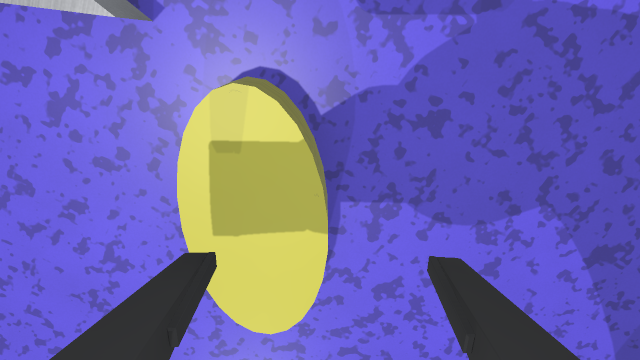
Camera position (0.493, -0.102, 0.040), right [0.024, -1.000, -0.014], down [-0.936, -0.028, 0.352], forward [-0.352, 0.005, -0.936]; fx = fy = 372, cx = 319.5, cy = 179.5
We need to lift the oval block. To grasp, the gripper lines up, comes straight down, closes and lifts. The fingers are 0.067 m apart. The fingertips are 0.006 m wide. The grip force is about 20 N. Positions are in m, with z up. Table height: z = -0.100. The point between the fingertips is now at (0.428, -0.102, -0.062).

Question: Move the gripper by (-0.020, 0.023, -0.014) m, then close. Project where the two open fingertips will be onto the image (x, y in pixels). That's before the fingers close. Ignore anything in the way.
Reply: (168, 283) and (348, 287)

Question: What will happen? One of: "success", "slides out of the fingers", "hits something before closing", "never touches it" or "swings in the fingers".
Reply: never touches it

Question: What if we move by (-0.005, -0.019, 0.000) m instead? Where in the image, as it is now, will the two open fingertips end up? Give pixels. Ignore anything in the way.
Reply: (276, 273) and (485, 277)

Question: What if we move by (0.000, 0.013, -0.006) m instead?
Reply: (182, 247) and (383, 251)

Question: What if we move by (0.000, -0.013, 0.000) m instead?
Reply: (258, 260) and (469, 264)

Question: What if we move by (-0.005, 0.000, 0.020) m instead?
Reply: (198, 314) and (443, 319)

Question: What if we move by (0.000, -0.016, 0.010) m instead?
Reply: (260, 280) and (490, 284)
